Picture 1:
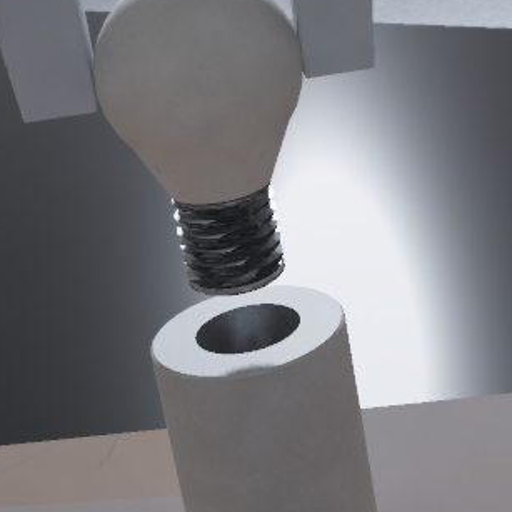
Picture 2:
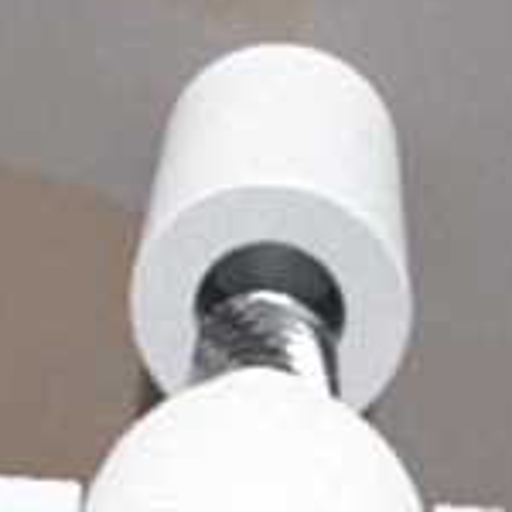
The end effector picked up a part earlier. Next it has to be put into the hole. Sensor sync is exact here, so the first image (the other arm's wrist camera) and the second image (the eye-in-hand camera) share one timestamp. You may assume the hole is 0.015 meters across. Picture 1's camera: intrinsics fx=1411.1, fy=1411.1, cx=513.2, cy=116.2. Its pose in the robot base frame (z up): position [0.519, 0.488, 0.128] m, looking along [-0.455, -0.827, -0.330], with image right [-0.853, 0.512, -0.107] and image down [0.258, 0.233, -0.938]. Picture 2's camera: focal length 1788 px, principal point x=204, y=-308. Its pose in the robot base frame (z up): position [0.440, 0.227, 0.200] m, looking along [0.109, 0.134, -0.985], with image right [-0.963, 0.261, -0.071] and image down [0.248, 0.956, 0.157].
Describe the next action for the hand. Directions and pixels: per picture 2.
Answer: It's lined up and straight, so push it straight in.
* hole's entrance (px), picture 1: x=248, y=328
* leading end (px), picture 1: x=237, y=275
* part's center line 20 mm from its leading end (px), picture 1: x=213, y=143
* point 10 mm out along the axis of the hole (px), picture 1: x=236, y=264
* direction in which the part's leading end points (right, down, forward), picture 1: [0.10, 0.94, 0.33]
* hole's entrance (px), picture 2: x=269, y=313
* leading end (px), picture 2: x=265, y=358
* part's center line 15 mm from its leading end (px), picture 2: x=260, y=451
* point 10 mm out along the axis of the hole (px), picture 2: x=265, y=367
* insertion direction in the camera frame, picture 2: [0.07, -0.16, 0.99]
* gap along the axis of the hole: 8.4 mm
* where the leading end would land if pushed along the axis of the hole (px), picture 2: x=268, y=313
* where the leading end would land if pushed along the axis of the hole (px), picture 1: x=247, y=328
